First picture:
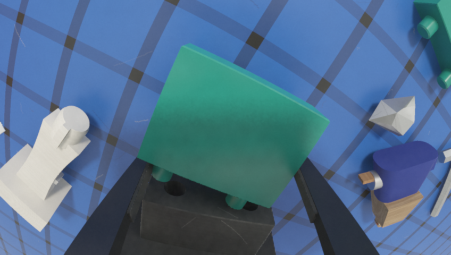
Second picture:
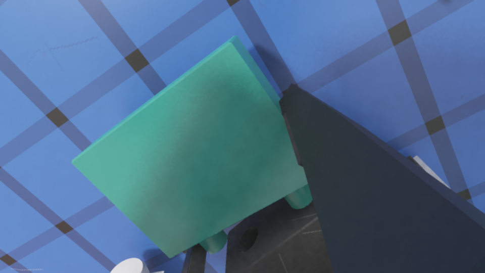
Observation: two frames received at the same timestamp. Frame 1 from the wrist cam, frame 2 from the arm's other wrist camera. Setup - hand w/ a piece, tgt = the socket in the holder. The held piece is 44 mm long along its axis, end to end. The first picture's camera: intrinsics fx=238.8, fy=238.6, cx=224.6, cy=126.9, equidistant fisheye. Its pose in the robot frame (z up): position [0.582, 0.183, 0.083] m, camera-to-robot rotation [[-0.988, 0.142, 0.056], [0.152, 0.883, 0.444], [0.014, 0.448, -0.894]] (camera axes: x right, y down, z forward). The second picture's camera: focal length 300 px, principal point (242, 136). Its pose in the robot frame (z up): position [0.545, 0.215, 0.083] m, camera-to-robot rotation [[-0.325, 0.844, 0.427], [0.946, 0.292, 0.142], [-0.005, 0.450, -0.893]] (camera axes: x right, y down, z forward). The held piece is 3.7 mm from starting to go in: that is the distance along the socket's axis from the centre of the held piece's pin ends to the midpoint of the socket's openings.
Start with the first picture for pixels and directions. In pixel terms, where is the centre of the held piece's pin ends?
(197, 190)

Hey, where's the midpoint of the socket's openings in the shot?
(212, 196)

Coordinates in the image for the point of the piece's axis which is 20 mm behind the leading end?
(222, 145)

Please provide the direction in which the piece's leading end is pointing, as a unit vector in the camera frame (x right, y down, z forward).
[-0.45, 0.83, 0.33]

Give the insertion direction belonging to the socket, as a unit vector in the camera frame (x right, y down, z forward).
[-0.27, 0.86, 0.43]

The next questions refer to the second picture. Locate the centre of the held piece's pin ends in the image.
(259, 223)

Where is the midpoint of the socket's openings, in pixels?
(283, 211)

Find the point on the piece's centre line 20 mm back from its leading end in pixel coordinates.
(215, 171)

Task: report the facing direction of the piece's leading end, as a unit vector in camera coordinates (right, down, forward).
[0.58, 0.76, 0.30]

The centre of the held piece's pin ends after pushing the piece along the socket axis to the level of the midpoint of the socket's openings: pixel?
(268, 230)

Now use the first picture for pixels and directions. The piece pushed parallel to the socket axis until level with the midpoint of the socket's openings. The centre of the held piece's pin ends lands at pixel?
(195, 197)

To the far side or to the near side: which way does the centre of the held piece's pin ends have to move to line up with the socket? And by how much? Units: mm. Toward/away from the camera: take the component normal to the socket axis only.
3.5 mm to the far side

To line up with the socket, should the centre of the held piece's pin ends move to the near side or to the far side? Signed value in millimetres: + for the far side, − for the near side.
3.5

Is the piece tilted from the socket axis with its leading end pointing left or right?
Left

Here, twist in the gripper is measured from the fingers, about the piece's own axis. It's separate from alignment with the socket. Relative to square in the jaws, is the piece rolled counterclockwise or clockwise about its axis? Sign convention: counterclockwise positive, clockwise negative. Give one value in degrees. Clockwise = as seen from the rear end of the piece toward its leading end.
2

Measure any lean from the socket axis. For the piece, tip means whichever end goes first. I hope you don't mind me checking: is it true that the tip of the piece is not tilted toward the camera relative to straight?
No

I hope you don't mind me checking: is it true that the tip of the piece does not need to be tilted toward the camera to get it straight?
Yes

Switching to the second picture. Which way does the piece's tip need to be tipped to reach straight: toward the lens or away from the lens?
Toward the lens, by 2°.

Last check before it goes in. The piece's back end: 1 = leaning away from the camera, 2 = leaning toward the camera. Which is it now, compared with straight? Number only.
2

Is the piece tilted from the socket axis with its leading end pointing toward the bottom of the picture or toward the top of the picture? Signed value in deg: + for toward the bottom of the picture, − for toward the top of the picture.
11

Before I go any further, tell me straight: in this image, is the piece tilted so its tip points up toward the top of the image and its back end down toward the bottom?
No
